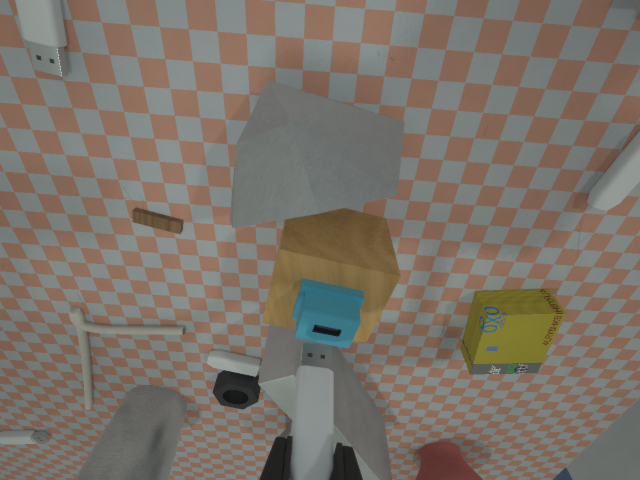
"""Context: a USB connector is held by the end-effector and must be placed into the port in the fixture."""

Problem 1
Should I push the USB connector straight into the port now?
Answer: No. Roll the USB connector 4 deg clockwise, as seen from its rear end. Shift the USB connector 0.0045 m right and 0.0026 m to the near side. Then push it straight in.
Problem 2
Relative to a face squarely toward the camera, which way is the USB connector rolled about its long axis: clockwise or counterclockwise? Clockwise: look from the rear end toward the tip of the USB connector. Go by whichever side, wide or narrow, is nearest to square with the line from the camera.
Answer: Clockwise
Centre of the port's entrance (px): [326, 330]
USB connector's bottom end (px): [316, 347]
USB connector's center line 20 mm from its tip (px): [313, 392]
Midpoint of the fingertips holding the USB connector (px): [311, 453]
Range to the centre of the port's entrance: 15.5 cm
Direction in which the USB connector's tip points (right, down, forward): [0.03, -0.59, 0.81]
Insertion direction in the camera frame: [0.02, -0.57, 0.82]
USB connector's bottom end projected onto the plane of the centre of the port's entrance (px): [316, 334]
